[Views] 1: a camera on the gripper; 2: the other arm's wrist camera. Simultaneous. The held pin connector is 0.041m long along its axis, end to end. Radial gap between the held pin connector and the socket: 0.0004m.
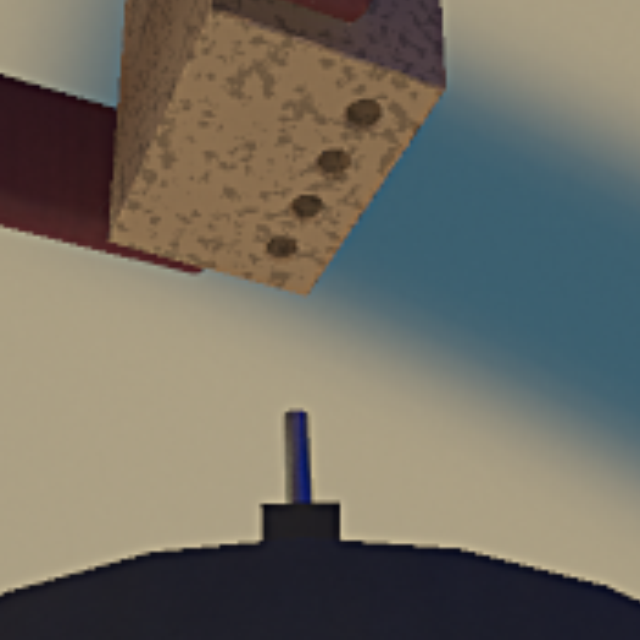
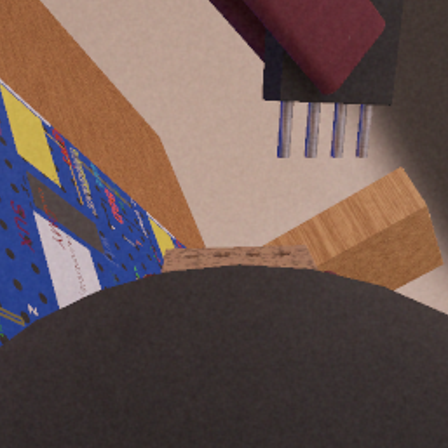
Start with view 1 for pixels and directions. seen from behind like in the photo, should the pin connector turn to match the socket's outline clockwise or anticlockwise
clockwise
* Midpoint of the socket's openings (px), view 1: (320, 187)

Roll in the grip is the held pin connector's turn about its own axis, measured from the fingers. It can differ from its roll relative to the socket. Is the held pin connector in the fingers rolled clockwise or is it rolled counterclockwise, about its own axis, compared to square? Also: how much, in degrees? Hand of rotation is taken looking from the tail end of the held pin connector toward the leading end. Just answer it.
0°
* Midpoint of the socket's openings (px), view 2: (236, 254)
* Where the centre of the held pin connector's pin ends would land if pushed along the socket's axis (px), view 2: (320, 244)

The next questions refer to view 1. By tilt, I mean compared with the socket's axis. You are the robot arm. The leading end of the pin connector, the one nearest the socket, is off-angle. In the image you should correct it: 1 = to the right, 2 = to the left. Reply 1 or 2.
1
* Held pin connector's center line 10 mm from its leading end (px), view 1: (299, 533)
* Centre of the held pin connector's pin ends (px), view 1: (296, 462)

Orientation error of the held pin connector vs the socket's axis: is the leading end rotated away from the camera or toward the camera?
Toward

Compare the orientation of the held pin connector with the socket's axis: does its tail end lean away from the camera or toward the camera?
Away
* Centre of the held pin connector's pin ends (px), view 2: (323, 157)

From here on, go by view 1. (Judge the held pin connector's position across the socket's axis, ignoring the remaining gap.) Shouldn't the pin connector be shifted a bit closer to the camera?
Yes
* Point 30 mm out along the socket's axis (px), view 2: (234, 136)
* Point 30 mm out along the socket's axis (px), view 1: (322, 397)
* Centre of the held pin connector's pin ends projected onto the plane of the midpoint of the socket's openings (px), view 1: (296, 315)
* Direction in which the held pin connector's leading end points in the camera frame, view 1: [-0.03, -0.94, 0.33]
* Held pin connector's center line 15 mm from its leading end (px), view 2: (328, 96)
